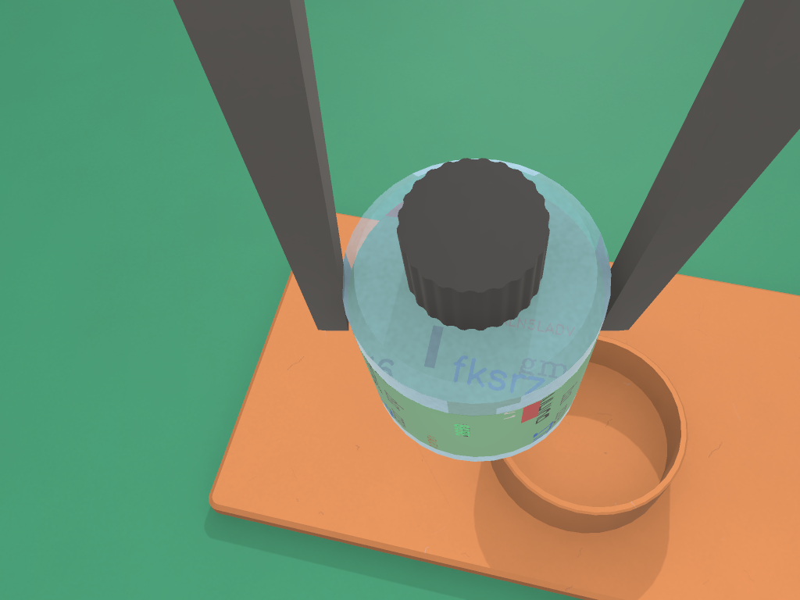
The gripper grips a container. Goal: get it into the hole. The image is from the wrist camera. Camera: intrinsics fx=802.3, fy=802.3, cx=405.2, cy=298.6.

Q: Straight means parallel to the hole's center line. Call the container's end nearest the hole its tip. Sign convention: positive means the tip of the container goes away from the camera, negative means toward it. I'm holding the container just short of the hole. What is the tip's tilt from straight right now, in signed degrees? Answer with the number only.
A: 9
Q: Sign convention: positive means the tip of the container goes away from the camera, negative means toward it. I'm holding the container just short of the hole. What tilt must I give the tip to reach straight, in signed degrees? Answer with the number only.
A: -9
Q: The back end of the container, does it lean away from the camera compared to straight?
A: No
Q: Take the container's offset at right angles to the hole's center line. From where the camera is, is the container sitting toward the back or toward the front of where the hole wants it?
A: front
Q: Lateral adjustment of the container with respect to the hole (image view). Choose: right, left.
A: Right
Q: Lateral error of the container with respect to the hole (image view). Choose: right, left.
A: Left
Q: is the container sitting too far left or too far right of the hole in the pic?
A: too far left
